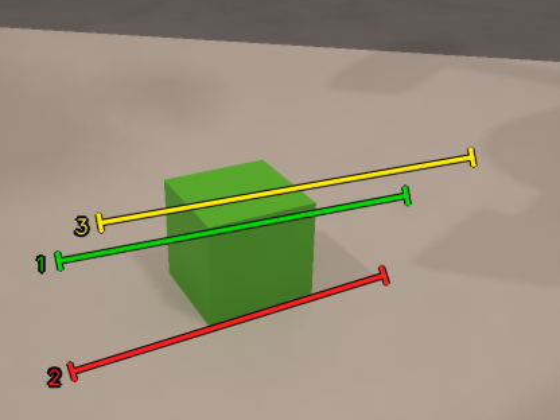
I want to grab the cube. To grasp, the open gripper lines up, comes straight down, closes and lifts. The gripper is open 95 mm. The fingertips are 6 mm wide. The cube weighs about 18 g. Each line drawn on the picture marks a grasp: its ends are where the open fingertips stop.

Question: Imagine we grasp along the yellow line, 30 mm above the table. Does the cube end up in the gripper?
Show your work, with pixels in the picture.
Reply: Open fingertips: (100, 222) and (472, 157)
Way in: clear.
Between the pads: nothing. They close 3 mm short of it.
Answer: No
